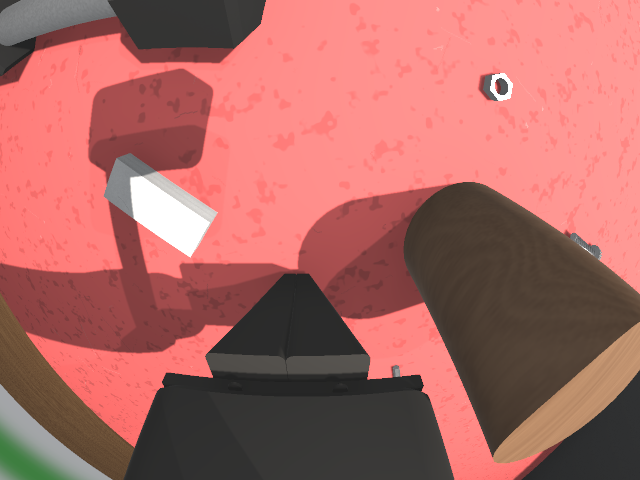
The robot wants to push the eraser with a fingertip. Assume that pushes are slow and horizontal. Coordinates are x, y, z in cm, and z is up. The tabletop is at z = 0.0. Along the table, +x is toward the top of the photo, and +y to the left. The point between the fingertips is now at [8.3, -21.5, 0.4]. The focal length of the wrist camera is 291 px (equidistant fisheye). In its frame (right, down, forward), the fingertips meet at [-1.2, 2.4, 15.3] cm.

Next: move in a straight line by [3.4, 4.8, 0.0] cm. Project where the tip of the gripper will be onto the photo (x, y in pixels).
[199, 228]

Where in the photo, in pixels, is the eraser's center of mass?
[157, 203]

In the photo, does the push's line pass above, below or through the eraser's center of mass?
Through it

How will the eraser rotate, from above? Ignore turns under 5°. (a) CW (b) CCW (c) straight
c
